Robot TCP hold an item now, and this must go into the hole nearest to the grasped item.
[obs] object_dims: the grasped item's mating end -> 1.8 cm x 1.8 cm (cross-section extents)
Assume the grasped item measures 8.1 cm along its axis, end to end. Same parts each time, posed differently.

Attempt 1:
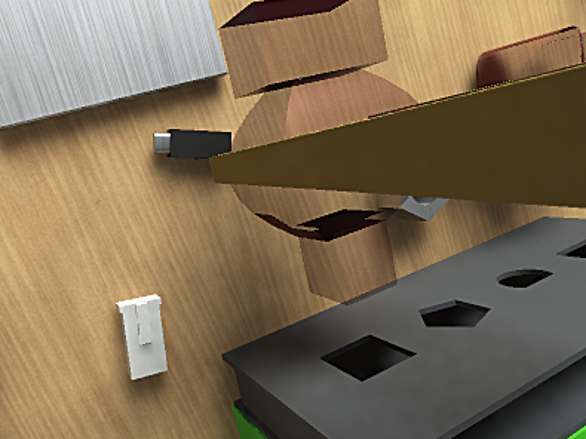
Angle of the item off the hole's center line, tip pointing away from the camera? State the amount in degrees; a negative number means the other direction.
0
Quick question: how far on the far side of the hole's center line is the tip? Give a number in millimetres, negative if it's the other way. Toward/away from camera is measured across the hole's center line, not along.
0
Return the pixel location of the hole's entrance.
(366, 356)
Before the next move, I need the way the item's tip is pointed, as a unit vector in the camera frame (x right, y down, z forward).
[0.24, 0.96, 0.17]

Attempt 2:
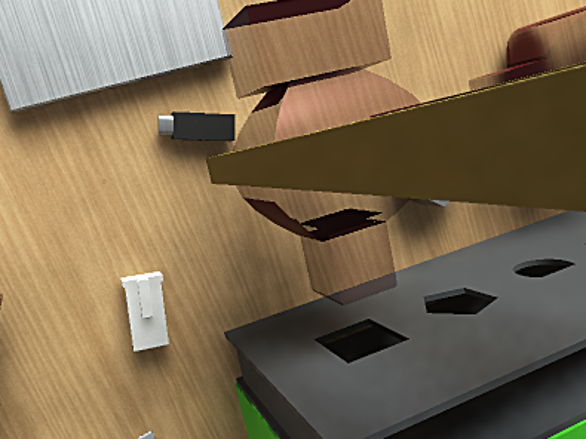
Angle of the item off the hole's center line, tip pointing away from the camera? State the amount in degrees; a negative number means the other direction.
0
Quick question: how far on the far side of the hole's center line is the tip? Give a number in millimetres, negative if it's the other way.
0
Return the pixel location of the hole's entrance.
(359, 339)
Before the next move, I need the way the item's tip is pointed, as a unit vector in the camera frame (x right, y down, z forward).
[0.23, 0.96, 0.17]

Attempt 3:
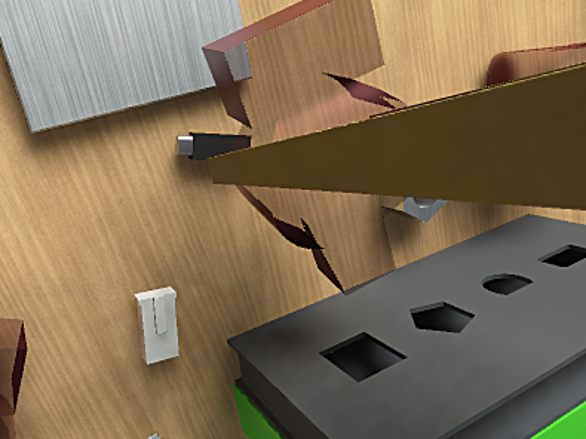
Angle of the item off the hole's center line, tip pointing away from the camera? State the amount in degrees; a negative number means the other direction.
13
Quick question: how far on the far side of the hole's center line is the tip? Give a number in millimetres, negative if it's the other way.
3
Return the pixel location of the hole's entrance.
(361, 355)
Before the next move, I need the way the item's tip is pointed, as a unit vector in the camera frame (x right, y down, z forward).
[0.36, 0.81, 0.46]

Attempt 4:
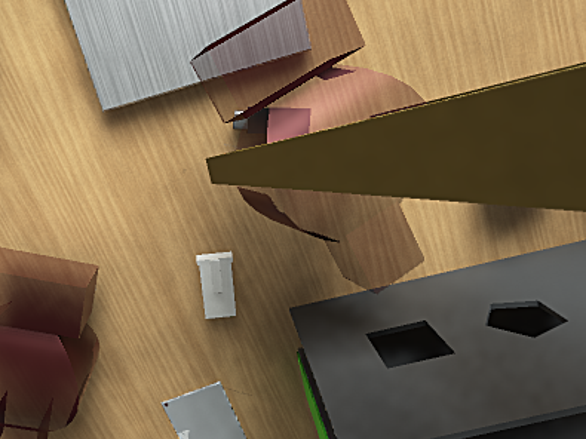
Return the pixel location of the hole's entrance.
(407, 342)
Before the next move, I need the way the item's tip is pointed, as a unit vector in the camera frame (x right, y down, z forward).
[0.49, 0.83, 0.26]

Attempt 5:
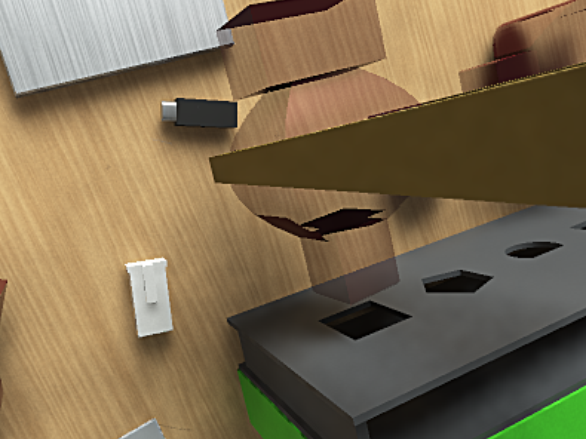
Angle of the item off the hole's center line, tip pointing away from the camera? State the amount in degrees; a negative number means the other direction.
1
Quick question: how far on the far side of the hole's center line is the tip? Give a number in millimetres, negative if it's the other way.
-5
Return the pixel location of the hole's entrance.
(363, 318)
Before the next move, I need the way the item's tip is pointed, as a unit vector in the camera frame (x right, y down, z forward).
[0.26, 0.95, 0.18]

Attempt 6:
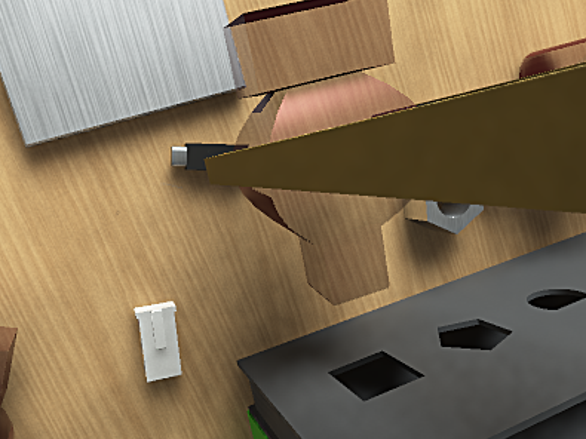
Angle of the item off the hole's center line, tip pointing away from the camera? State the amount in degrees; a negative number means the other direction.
5
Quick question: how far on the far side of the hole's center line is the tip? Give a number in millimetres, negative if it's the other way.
5
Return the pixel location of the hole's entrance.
(373, 373)
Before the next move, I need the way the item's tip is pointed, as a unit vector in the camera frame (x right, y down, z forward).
[0.22, 0.94, 0.26]
